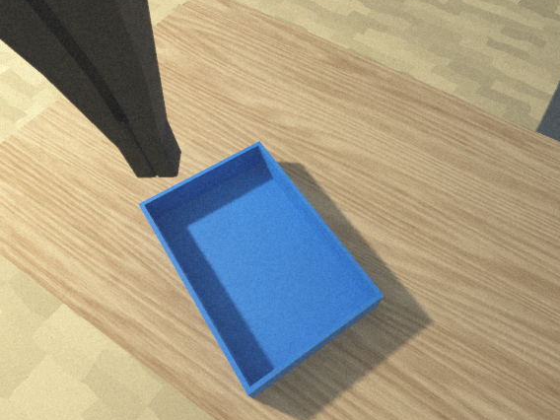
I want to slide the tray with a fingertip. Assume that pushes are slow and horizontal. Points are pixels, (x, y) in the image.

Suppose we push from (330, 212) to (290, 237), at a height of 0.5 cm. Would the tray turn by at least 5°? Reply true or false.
false
